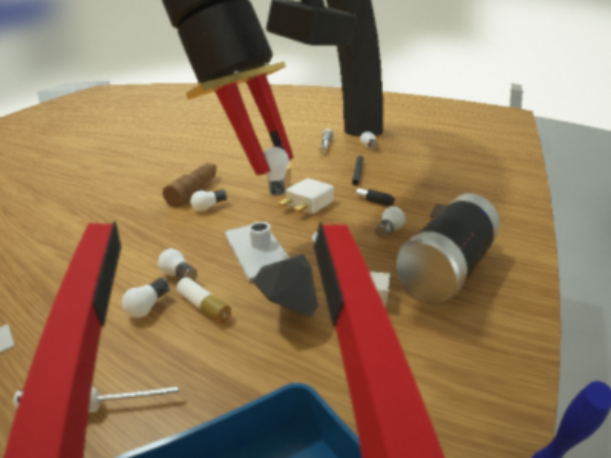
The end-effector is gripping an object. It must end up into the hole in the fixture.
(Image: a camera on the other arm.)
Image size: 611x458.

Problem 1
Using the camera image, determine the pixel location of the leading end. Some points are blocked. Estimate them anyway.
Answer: [277, 192]
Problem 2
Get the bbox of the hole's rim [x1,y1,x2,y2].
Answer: [251, 222, 267, 231]
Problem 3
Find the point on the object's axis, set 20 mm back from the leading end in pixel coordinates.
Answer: [275, 170]
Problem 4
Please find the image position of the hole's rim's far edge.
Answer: [259, 222]
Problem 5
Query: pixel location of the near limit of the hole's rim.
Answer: [259, 231]
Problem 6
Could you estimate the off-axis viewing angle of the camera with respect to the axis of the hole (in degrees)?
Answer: 60.0
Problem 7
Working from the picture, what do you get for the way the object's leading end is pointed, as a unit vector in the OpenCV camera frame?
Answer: [0.10, 0.89, 0.45]
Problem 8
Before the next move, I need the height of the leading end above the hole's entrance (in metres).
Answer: 0.032
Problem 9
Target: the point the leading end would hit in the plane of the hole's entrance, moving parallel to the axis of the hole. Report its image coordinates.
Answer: [279, 225]
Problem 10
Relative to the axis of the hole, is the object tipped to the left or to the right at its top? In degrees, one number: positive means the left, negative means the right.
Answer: 1.3
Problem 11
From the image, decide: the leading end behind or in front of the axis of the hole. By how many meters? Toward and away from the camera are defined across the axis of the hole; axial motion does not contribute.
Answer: Unclear from this view: somewhere between 0.002 m in front and 0.010 m behind. A closer look or another angle would help.
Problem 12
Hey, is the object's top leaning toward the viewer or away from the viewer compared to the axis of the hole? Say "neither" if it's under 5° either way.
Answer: neither
